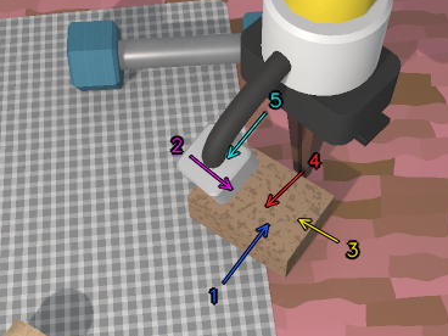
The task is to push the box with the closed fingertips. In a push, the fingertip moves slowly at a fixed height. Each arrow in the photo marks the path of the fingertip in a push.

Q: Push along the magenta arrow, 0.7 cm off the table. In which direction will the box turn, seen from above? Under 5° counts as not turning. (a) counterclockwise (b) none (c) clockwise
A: b
